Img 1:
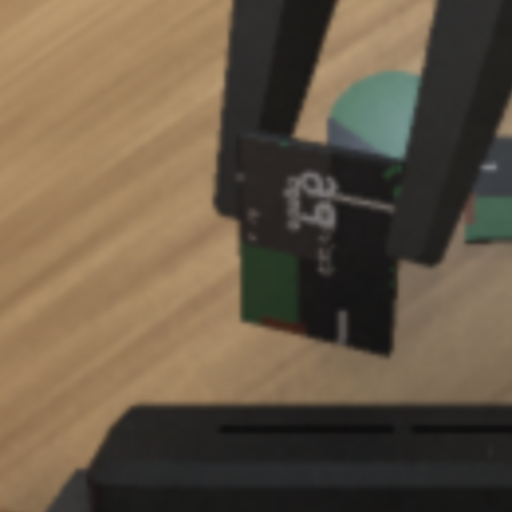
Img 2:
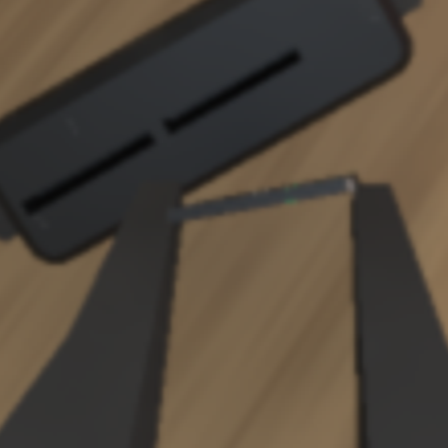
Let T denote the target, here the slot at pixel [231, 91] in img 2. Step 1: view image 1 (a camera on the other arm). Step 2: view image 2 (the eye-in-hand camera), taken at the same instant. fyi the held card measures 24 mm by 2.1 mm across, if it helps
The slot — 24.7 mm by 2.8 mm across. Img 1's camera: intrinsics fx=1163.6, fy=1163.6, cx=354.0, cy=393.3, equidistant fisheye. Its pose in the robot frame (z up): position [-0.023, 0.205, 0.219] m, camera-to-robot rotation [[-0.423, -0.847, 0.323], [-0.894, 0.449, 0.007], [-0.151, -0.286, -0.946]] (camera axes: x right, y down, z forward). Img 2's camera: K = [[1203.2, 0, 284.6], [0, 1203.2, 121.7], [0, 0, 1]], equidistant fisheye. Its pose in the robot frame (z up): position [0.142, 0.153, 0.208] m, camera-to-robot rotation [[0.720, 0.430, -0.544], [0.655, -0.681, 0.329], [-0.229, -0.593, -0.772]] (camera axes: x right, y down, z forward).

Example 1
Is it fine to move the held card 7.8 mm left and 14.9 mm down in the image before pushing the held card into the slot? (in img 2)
No. That move goes the wrong way. Swing the held card's tail end 11° right and 13° down in the image, pivoting on its leading end. Roll it 19° counterclockwise, as seen from its tail end. Shift the held card 7.8 mm left and 14.9 mm up in the image. Then push it straight in.
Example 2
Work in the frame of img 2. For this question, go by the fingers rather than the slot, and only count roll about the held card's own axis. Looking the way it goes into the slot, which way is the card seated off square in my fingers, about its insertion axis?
Counterclockwise
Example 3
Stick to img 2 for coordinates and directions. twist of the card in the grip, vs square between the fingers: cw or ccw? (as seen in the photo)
ccw
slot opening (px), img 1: [306, 428]
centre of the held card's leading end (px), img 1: [315, 336]
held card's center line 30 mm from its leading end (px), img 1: [319, 158]
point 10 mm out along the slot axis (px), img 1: [304, 361]
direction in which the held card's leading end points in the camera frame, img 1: [-0.03, 0.78, 0.62]
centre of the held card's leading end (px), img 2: [284, 192]
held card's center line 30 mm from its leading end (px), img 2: [257, 200]
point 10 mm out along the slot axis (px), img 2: [234, 102]
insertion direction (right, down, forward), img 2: [-0.08, -0.21, 0.98]
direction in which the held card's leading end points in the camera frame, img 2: [0.12, 0.02, 0.99]
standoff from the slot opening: 8.0 mm
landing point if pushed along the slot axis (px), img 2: [280, 179]
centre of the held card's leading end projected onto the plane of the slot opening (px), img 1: [317, 385]
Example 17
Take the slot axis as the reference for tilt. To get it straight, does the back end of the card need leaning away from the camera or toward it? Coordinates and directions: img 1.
Away from the camera
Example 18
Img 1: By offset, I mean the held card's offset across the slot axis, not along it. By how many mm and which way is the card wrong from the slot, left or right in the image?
1.7 mm right
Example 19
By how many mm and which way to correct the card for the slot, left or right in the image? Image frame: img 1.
1.7 mm left
